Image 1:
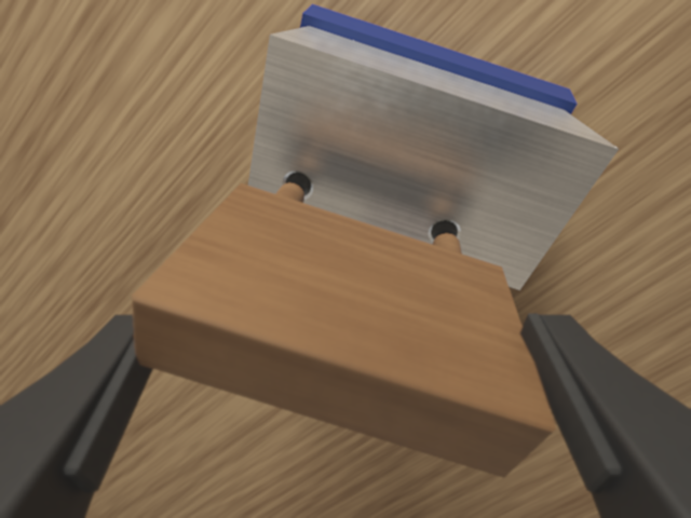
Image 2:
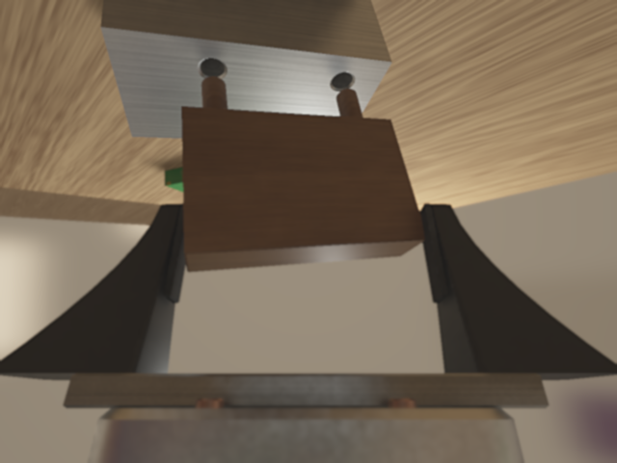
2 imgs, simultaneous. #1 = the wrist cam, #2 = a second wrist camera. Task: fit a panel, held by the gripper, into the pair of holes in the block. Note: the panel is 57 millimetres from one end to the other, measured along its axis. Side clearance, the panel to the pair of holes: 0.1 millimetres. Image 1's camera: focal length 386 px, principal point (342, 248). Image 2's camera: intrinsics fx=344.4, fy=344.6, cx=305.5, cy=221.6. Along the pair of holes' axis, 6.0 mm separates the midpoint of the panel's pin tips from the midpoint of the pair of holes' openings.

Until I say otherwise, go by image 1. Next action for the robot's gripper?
It's lined up and straight, so push it straight in.
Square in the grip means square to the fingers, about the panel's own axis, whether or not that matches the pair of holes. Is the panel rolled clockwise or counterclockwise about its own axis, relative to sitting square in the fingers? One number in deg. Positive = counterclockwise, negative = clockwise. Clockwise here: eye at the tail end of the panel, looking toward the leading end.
-15
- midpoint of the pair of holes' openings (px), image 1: (371, 209)
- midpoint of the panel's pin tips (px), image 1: (369, 219)
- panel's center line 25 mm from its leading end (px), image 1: (358, 273)
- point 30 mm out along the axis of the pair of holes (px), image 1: (358, 270)
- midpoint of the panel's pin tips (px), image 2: (283, 90)
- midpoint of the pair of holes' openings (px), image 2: (281, 76)
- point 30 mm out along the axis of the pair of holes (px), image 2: (294, 151)
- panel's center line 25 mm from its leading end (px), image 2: (294, 154)
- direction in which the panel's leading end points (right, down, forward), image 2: [-0.15, -0.91, 0.38]
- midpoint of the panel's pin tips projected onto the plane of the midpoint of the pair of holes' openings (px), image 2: (281, 76)
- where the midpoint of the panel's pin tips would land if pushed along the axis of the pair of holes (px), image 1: (371, 209)
